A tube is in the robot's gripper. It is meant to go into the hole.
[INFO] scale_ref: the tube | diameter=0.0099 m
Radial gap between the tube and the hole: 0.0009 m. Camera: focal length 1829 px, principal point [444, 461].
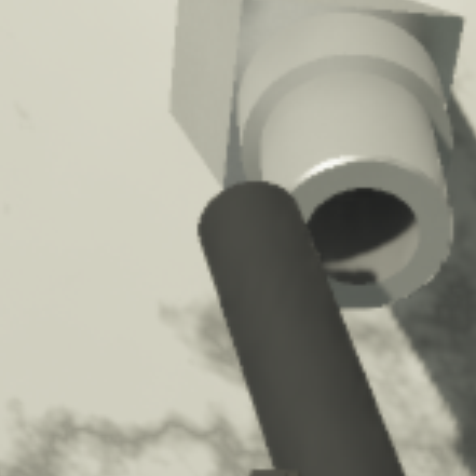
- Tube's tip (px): [249, 224]
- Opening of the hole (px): [361, 237]
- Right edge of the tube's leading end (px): [300, 213]
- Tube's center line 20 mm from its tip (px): [298, 359]
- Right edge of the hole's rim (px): [419, 230]
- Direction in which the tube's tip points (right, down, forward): [-0.28, -0.67, 0.68]
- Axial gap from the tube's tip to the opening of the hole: 6.7 mm
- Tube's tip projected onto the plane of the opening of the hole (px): [246, 185]

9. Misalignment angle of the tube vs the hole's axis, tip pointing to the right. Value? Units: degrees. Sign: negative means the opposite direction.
-9

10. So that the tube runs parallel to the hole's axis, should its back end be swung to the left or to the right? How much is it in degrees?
9 degrees left

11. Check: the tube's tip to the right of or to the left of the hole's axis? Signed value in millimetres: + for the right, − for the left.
-10.6

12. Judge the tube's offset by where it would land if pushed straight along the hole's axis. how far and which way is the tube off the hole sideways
10.6 mm left

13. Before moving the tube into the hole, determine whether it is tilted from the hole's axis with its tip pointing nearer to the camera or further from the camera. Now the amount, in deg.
3 degrees nearer

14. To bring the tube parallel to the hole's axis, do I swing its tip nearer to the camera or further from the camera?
Further

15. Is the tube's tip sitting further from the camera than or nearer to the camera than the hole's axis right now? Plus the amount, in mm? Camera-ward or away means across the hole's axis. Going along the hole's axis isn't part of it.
7.5 mm nearer

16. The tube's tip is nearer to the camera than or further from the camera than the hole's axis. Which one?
Nearer
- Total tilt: 10 degrees
